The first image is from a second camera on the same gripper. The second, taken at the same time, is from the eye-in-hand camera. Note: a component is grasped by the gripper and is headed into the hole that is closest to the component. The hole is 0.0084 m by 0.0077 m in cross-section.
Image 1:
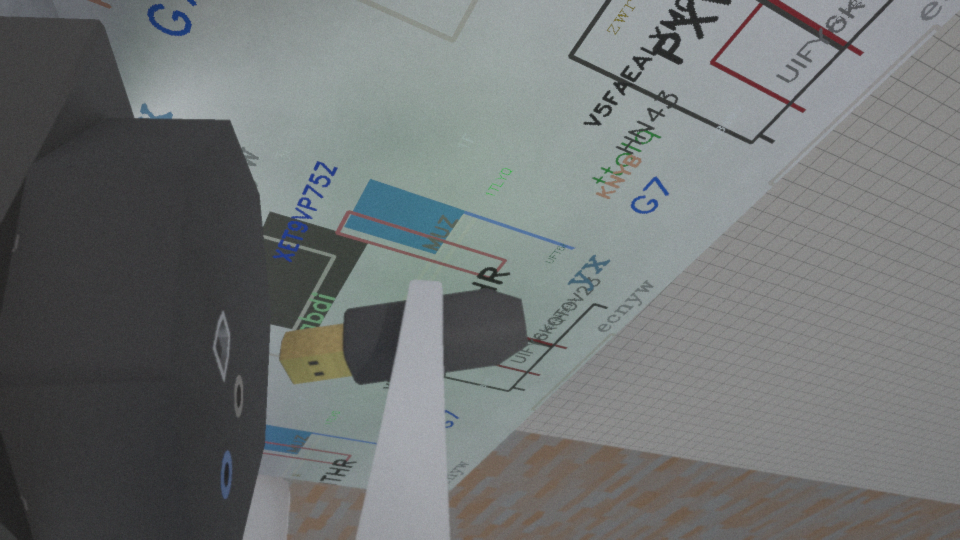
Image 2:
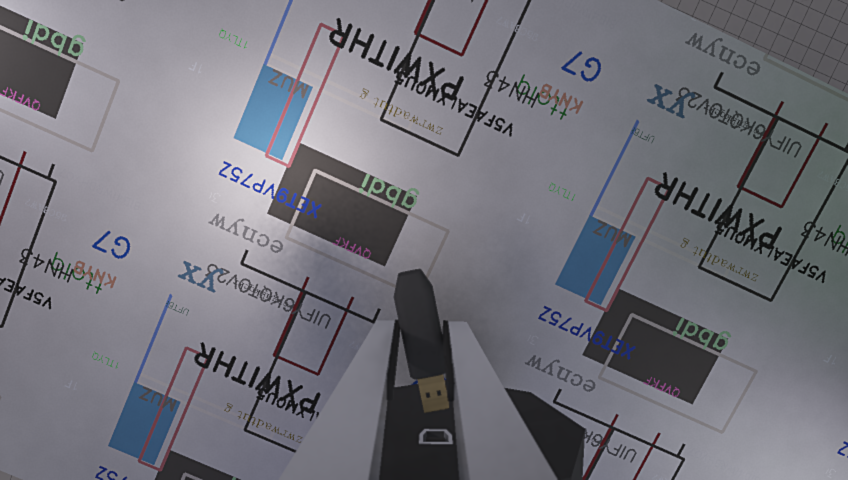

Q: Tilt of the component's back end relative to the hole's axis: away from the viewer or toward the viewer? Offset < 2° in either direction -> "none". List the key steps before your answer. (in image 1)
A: If it were straight, the component would be seen about 82° from end-on
It's seen about 72° from end-on
Its back end leans 82 - 72 = 10° toward the viewer, so its tip points away from the viewer
Answer: toward

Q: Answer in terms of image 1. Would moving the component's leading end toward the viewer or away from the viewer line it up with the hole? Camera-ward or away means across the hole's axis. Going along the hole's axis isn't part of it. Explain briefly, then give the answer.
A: Image 1: tip at [287, 356], hole at [222, 343]
Image 2: tip at [436, 405], hole at [435, 436]
Let g be the gap along the axis, d the offset away from image 1's camera, and s the offset downward in image 1
s ≈ 2.7 mm
In image 1 it looks 11.3 mm out along the axis: 0.98 g + 0.22 d = 11.3
In image 2 it looks 0.2 mm across the axis (right is positive): 0.79 d + 0.62 s = 0.2
Solving: g = 11.9 mm, d = -1.9 mm
Answer: away

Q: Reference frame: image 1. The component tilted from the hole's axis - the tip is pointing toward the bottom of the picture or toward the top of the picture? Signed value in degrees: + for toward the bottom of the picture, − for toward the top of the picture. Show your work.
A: Tip at [287, 356]
30 mm back along its center line: [447, 333]
If it were straight, that would be at [448, 351]
The difference has a component of 18.4 px toward the top of the picture
At about 5.35 px/mm, that's 18.4 / 5.35 = 3.4 mm
Its back end leans asin(3.4 / 30) = 7° that way, so its tip points toward the bottom of the picture
Answer: 7

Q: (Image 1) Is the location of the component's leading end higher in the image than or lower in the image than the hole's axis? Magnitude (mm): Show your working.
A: Tip at [287, 356], hole at [222, 343]
Gap along the axis ≈ 12.0 mm
Pushed straight in, it lands at [220, 358]
Its miss has a component of 14.6 px toward the bottom of the picture
Scale that way ≈ 5.44 px/mm
Offset = 14.6 / 5.44 = 2.7 mm
Answer: lower, 2.7 mm

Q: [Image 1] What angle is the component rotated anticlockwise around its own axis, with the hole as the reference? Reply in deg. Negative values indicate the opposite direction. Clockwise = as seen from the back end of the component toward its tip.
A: 0
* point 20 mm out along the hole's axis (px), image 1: [332, 340]
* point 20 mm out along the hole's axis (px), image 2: [436, 378]
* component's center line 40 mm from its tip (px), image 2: [412, 286]
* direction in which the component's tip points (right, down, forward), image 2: [0.19, 0.97, 0.14]
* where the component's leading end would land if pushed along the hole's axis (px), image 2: [436, 441]

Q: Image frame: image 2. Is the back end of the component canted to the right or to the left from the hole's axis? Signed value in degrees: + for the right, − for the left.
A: -12

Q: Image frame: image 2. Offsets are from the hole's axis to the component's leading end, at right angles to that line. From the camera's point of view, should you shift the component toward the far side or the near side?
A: The far side
